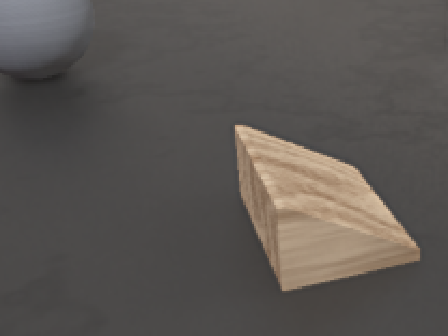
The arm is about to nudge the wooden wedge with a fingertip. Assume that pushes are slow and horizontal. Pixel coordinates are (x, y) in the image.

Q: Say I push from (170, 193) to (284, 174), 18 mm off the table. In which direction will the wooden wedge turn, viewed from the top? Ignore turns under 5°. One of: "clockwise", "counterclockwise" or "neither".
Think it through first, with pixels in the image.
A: In the image, it goes mostly right.
The center of mass is at (306, 202). Projected to the push's height, it's at (304, 170).
The push's line passes through the center of mass.
Pushing right, through the center of mass, slides it with almost no turn.
Answer: neither
